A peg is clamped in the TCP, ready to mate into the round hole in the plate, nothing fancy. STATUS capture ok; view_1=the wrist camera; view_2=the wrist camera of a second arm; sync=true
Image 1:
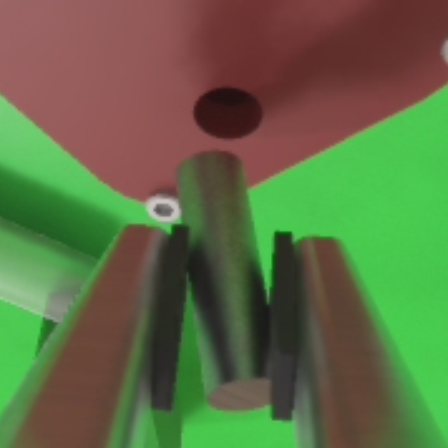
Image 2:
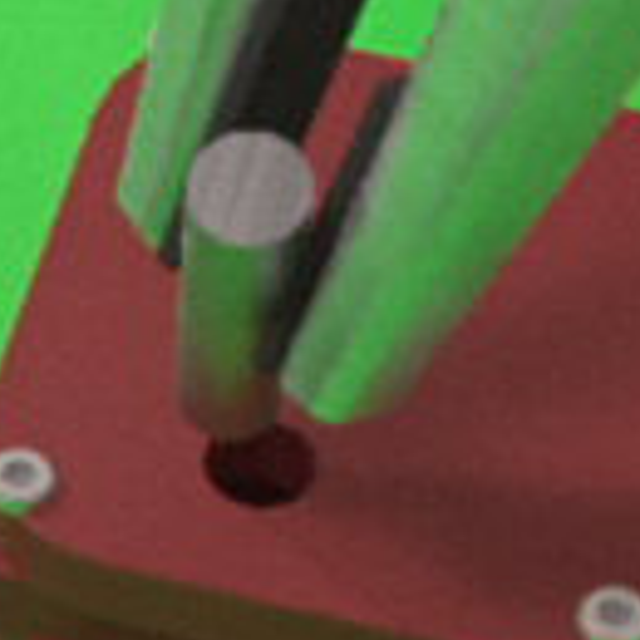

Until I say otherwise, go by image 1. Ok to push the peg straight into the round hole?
No. Tilt the peg's tail end 11 degrees to the left and 10 degrees nearer to the camera, pivoting on its leading end. Move the peg 2.0 mm to the right and 2.7 mm nearer to the camera. Then guide it straight in.

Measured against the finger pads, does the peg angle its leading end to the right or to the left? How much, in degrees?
Left, 11 degrees
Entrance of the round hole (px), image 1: (227, 113)
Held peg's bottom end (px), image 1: (208, 170)
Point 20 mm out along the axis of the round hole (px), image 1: (220, 216)
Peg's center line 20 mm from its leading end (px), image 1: (229, 299)
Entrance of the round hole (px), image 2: (260, 463)
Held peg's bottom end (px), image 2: (229, 388)
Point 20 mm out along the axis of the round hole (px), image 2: (283, 299)
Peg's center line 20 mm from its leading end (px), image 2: (241, 271)
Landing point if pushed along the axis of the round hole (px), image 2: (220, 460)
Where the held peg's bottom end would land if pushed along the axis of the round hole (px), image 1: (212, 126)
